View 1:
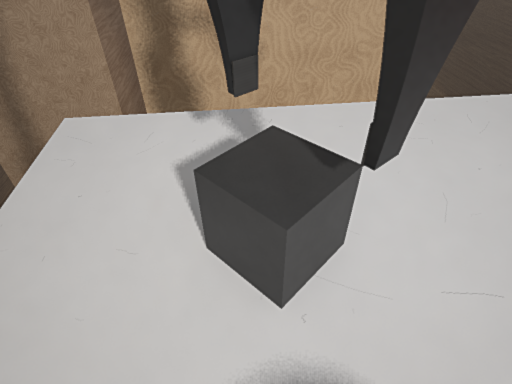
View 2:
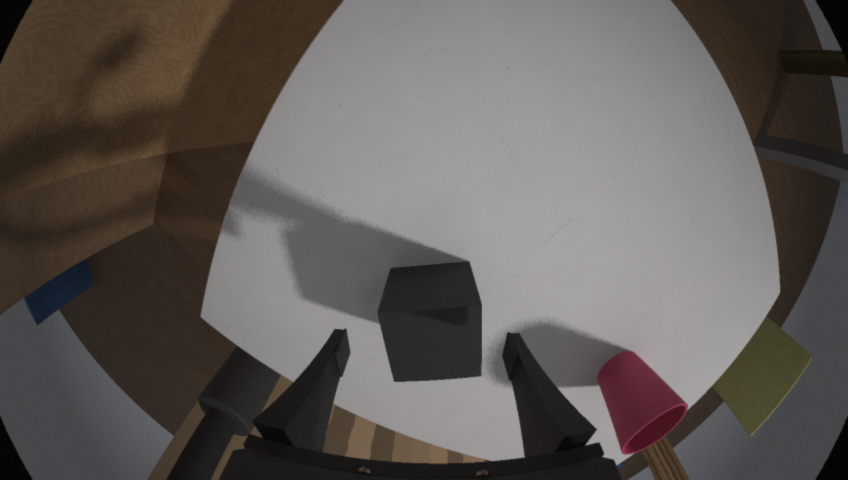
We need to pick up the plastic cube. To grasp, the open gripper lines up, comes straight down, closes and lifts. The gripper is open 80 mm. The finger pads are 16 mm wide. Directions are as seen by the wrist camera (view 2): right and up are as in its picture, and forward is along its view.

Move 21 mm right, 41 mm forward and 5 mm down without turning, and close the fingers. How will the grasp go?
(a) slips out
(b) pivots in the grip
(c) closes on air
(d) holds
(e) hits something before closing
e

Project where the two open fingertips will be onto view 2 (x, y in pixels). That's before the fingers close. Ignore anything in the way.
[397, 328] and [518, 328]

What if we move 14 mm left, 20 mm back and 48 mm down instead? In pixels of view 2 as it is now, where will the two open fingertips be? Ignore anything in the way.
[321, 433] and [478, 443]

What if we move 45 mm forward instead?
[365, 317] and [486, 320]

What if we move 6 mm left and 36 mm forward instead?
[353, 321] and [479, 324]

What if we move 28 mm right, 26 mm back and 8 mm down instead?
[399, 379] and [573, 371]

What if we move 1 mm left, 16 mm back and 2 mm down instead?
[339, 356] and [511, 360]

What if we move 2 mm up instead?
[348, 338] and [504, 341]

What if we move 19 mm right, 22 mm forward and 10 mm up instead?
[390, 312] and [526, 312]

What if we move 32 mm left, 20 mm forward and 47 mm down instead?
[314, 392] and [439, 403]
